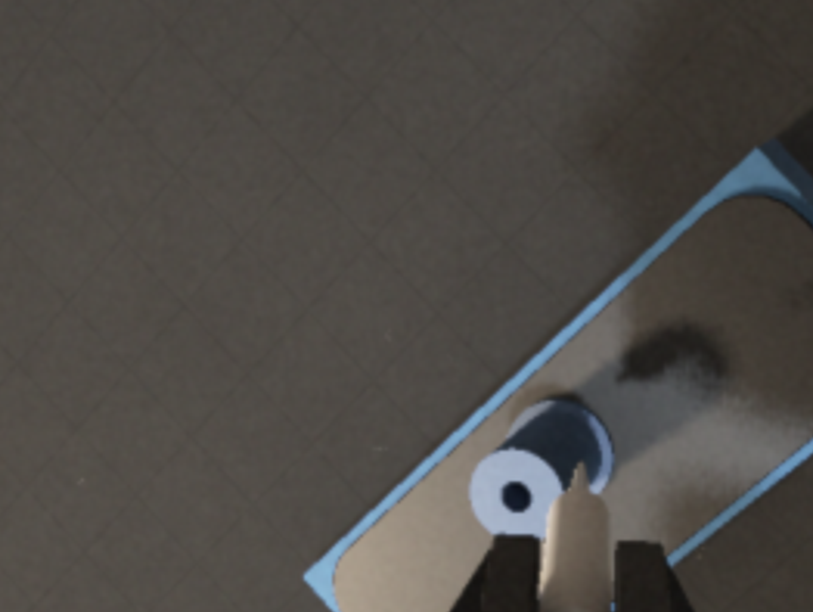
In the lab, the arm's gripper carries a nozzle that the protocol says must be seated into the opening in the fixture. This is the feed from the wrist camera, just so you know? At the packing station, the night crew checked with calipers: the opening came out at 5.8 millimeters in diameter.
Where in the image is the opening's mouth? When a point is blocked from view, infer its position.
(516, 497)

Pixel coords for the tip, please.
(581, 464)

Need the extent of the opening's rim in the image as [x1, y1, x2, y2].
[500, 480, 532, 513]

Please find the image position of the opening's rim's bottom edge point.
(516, 512)

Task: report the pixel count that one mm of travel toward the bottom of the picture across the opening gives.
5.5

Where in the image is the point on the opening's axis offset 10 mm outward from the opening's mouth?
(497, 516)

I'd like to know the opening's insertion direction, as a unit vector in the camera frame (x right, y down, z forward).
[0.34, -0.21, 0.92]

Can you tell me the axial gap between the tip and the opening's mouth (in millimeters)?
5.5 mm

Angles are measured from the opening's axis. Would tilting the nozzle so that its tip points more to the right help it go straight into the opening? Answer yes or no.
yes

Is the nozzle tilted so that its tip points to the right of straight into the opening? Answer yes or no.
no

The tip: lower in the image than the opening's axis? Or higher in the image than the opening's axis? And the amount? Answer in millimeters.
Higher, 9.0 mm

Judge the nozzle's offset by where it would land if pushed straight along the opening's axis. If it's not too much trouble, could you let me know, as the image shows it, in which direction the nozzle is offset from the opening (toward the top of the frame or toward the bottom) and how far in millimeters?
Toward the top of the frame, 9.0 mm
